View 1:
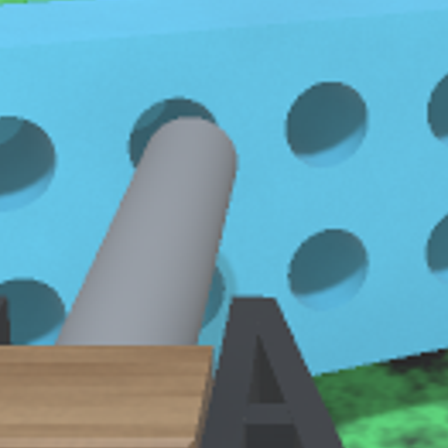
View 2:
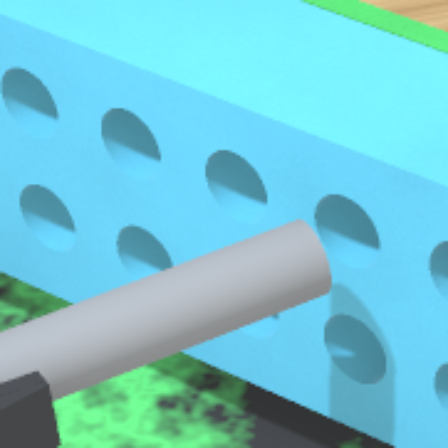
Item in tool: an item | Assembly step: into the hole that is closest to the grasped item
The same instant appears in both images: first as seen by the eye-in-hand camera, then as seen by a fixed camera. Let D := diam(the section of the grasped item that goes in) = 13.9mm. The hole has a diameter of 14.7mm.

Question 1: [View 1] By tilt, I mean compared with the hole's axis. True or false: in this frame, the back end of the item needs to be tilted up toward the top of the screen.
True
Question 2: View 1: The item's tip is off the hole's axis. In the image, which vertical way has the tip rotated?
Up
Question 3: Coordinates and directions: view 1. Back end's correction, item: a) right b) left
a
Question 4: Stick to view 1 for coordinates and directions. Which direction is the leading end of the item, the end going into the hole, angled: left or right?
right
